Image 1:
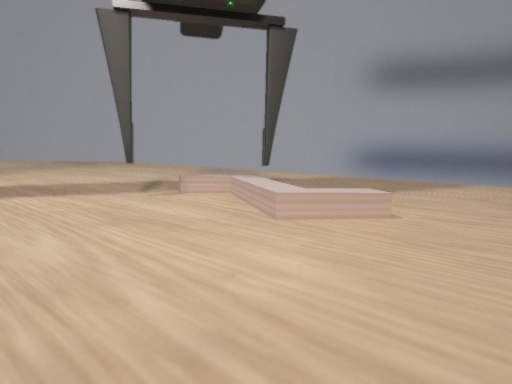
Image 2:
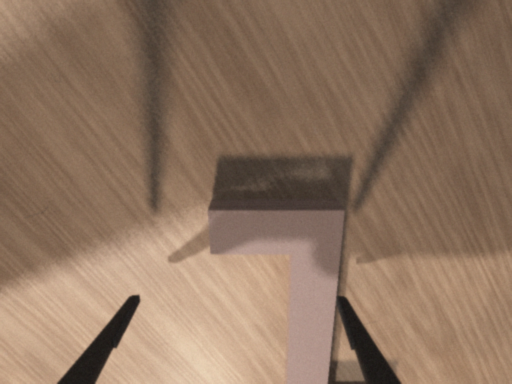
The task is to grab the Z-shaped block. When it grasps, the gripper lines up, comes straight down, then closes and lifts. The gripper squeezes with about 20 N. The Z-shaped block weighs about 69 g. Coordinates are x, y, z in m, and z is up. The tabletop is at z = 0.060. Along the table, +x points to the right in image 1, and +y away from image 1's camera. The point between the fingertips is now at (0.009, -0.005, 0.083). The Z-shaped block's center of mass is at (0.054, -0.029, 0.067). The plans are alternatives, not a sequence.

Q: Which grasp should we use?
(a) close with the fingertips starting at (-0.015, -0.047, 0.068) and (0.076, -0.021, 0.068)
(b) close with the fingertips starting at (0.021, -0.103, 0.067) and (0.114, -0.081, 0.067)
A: (a)

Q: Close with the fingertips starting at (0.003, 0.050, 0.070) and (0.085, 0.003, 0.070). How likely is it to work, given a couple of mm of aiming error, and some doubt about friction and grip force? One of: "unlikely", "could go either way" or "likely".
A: unlikely

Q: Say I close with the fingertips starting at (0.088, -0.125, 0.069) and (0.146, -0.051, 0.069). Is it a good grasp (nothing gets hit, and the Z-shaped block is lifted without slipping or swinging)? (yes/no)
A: no

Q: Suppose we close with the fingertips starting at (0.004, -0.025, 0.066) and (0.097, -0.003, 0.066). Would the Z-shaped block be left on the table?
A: No

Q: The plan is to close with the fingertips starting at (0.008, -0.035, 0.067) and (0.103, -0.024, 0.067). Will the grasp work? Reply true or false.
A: true

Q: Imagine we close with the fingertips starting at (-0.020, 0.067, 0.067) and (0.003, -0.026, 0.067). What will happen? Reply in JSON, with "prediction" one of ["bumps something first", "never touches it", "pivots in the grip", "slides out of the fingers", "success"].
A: {"prediction": "success"}

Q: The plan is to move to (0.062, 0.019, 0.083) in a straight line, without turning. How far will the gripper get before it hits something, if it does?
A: All the way

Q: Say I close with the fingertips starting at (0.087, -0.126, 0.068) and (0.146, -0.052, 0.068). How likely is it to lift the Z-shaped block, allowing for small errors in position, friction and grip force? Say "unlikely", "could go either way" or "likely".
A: unlikely

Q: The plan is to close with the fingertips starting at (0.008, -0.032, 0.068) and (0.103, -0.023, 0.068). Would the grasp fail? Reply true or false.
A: false

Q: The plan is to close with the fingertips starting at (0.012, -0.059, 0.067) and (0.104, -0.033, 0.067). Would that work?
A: Yes
